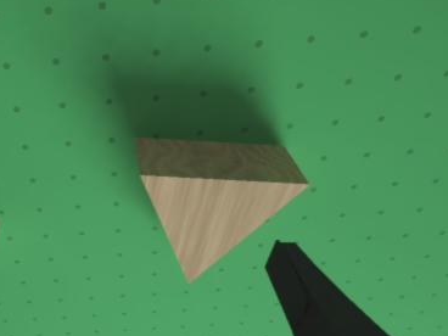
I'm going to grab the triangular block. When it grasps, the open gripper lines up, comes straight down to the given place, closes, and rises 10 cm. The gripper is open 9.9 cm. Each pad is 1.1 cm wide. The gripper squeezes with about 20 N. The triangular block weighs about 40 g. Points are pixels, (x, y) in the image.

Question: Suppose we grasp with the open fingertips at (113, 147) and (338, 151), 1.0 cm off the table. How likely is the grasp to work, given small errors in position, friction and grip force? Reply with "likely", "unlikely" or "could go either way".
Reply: could go either way
